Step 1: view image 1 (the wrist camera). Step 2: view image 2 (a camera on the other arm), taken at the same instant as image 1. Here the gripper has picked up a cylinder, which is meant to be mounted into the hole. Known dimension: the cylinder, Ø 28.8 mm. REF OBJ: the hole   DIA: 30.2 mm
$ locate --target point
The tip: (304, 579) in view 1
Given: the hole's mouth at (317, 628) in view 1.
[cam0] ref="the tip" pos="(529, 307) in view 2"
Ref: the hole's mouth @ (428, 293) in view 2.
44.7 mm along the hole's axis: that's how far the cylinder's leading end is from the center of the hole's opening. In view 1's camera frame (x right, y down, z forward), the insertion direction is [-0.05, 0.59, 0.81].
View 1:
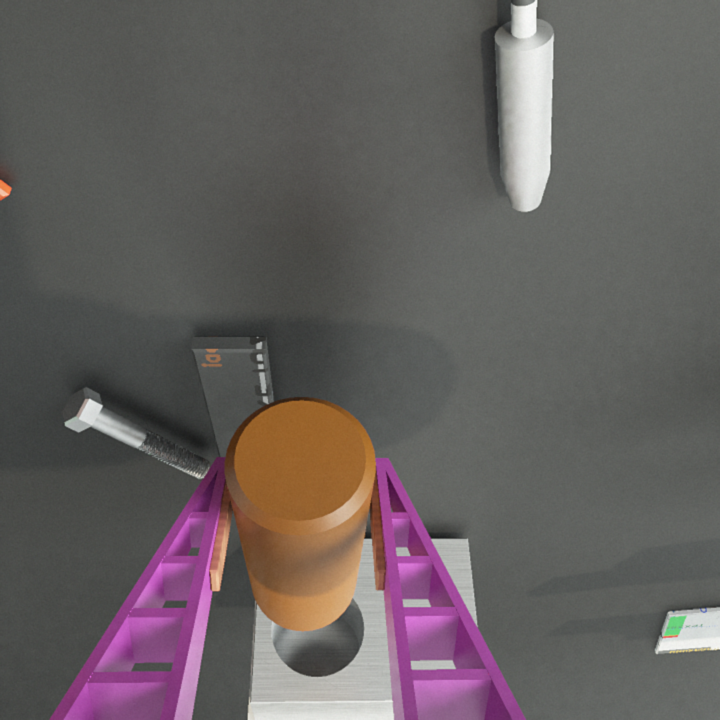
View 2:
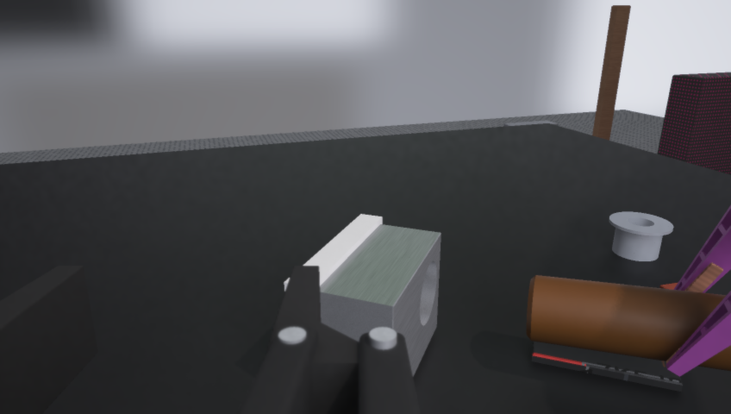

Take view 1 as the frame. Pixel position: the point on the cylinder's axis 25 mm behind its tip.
(303, 549)
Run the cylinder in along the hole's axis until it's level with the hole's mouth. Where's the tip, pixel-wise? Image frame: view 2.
(430, 289)
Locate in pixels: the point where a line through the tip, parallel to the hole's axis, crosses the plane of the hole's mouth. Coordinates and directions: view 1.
(305, 627)
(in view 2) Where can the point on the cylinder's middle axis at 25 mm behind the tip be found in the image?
(590, 315)
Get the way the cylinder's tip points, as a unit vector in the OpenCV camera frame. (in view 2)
[-0.93, -0.06, 0.37]
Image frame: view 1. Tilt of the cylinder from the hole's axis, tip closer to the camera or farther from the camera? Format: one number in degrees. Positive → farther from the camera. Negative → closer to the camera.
+4
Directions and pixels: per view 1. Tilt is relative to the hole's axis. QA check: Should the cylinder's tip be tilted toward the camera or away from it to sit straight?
The tip should be tilted 4° toward the camera.
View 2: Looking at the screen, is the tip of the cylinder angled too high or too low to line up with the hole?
Too low
